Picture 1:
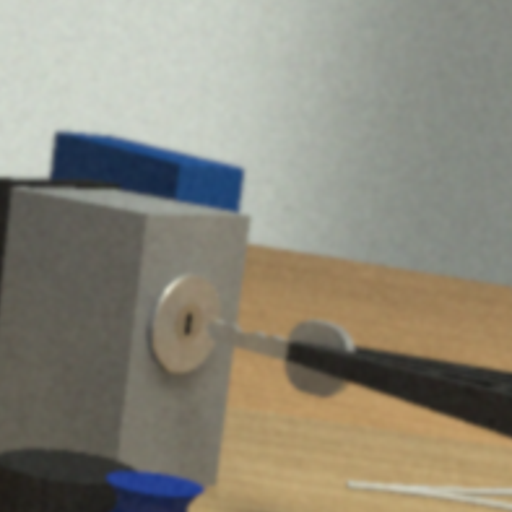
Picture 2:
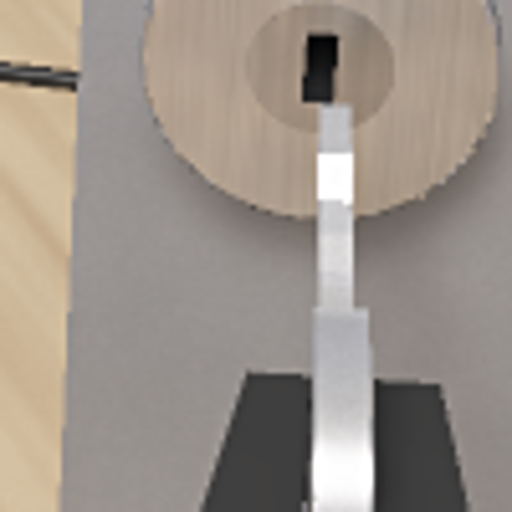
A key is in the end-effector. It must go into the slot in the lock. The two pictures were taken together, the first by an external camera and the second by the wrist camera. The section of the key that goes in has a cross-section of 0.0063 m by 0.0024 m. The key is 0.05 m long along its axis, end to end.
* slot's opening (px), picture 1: [188, 324]
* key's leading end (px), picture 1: [209, 327]
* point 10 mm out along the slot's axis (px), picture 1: [213, 330]
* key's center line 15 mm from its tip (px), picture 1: [249, 338]
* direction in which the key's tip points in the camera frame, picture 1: [-0.69, -0.22, 0.69]
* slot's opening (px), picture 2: [320, 68]
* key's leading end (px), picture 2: [334, 115]
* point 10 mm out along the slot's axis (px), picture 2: [314, 139]
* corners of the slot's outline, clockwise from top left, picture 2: [306, 31], [339, 34], [333, 104], [301, 101]
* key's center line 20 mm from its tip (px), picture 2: [335, 287]
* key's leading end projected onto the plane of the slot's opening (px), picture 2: [337, 67]
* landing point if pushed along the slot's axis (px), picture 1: [191, 323]
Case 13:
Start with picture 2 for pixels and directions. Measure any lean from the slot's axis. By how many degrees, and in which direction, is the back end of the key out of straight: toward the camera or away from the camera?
2°, away from the camera
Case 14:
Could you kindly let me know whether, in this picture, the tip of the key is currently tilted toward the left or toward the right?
The tip is tilted toward the left.
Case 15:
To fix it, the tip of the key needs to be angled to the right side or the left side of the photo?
It needs to be angled to the right side.
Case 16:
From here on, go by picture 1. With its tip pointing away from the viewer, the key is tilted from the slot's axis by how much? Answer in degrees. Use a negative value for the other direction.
-3
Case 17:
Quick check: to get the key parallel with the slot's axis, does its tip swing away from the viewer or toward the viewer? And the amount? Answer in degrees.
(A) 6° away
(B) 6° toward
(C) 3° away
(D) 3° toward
C
